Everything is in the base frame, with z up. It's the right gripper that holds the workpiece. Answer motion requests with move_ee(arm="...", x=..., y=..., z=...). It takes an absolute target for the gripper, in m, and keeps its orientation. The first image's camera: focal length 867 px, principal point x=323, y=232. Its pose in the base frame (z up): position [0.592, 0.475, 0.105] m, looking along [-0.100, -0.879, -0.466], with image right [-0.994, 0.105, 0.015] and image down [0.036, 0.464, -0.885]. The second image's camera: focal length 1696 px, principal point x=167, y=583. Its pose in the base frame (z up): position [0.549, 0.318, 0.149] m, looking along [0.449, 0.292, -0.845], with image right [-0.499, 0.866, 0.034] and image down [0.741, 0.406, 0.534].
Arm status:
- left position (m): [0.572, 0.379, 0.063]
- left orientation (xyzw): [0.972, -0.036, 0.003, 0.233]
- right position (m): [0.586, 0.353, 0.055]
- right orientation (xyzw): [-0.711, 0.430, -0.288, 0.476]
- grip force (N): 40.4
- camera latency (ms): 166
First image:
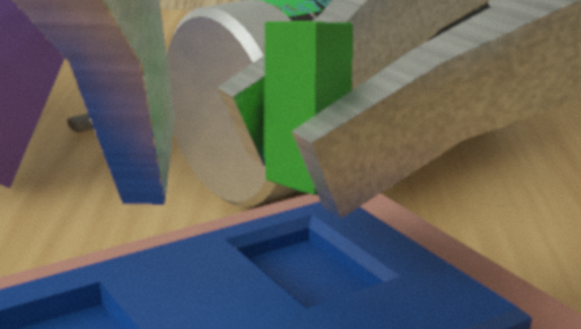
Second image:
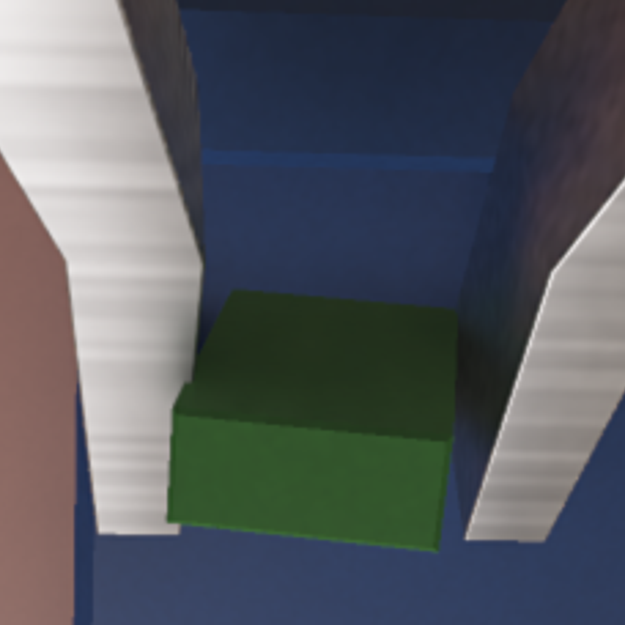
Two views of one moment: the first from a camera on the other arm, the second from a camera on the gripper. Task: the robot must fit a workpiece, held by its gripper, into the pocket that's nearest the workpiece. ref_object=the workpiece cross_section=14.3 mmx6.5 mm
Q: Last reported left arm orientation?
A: [0.972, -0.036, 0.003, 0.233]
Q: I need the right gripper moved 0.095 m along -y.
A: move_ee(arm="right", x=0.586, y=0.258, z=0.055)
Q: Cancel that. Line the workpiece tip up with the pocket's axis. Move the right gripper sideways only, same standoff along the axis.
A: move_ee(arm="right", x=0.586, y=0.354, z=0.055)
